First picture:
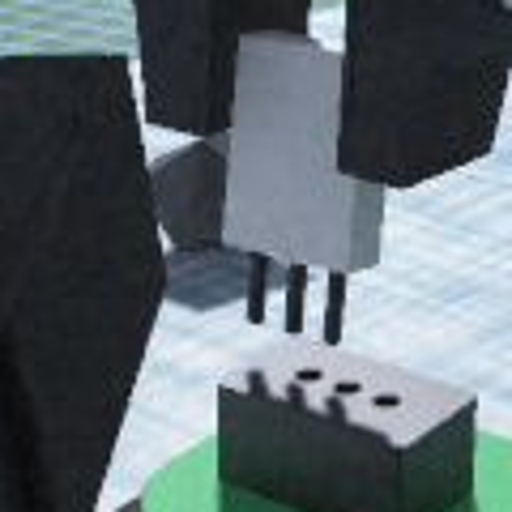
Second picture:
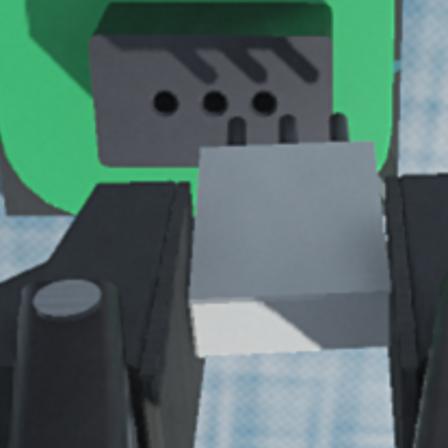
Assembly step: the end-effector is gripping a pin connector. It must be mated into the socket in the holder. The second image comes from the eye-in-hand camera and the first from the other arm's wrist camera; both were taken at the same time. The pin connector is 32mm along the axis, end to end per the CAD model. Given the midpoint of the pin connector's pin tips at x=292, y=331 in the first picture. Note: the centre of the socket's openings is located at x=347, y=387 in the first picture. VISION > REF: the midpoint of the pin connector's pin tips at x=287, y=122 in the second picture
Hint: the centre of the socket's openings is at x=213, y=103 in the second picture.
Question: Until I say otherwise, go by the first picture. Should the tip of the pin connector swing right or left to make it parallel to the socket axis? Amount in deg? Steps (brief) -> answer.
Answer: Tip at x=292, y=331
30 mm back along its center line: x=318, y=58
If it were straight, that would be at x=295, y=67
The difference has a component of 22.5 px right
At about 9.73 px/mm, that's 22.5 / 9.73 = 2.3 mm
Its back end leans asin(2.3 / 30) = 4° that way, so its tip points left
So: Right, 4 degrees
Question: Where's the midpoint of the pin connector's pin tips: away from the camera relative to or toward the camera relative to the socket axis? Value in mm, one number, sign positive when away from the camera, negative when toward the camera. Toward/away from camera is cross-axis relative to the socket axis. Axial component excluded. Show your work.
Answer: The first picture: tip at x=292, y=331, socket at x=347, y=387
The second picture: tip at x=287, y=122, socket at x=213, y=103
Let g be the gap along the axis, d the offset away from the first picture's camera, and s the offset to the right in the first picture
s ≈ -5.9 mm
In the first picture it looks 6.0 mm out along the axis: 0.89 g + 0.46 d + 0.01 s = 6.0
In the second picture it looks 7.6 mm across the axis (right is positive): 0.77 d - 0.64 s = 7.6
Solving: g = 4.2 mm, d = 5.0 mm
So: 5.0
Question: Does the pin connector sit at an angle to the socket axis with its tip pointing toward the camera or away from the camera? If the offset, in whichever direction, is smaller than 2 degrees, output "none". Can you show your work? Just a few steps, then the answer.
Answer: If it were straight, the pin connector would be seen about 64° from end-on
It's seen about 73° from end-on
Its back end leans 73 - 64 = 9° away from the camera, so its tip points toward the camera
So: Toward
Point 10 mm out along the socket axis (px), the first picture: x=349, y=302
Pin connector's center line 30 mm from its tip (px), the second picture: x=292, y=313
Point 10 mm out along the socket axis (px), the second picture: x=206, y=140
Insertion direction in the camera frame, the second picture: [-0.03, -0.45, 0.89]
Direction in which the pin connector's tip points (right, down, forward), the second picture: [-0.06, -0.60, 0.80]
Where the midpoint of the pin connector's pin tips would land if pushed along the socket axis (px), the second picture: x=288, y=107
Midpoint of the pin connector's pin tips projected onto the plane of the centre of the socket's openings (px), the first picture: x=292, y=366
